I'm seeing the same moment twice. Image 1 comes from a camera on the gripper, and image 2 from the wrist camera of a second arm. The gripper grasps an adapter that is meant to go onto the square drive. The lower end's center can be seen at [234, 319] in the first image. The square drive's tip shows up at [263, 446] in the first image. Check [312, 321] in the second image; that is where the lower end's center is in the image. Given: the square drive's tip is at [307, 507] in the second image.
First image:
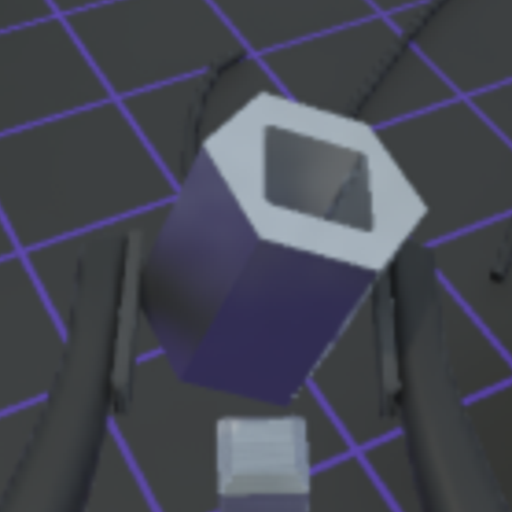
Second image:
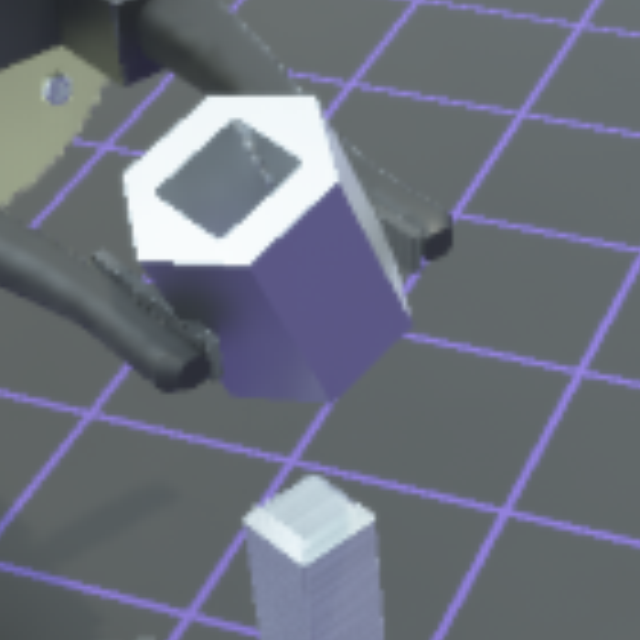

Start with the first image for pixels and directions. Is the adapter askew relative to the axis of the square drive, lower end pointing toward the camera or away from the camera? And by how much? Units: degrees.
0 degrees
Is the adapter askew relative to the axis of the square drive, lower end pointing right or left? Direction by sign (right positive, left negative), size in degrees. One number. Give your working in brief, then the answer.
Lower end at [234, 319]
20 mm back along its center line: [296, 214]
If it were straight, that would be at [234, 205]
The difference has a component of 62.0 px right
At about 8.73 px/mm, that's 62.0 / 8.73 = 7.1 mm
Its top leans asin(7.1 / 20) = 21° that way, so its lower end points left
Answer: -21
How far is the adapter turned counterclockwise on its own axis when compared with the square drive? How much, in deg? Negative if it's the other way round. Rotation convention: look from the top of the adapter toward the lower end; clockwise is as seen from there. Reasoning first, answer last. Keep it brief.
Across its lower end, its midline runs from [137, 293] to [328, 343]
Matched to the square drive, that would run from [137, 297] to [328, 339]
So it's rolled about 3° clockwise
Answer: -3
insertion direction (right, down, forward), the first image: [-0.01, 0.73, 0.69]
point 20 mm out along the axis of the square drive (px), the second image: [294, 386]
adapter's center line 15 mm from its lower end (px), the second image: [266, 242]
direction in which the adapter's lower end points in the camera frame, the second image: [0.30, 0.51, 0.81]
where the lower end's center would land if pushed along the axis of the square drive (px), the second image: [329, 492]
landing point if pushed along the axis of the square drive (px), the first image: [235, 447]
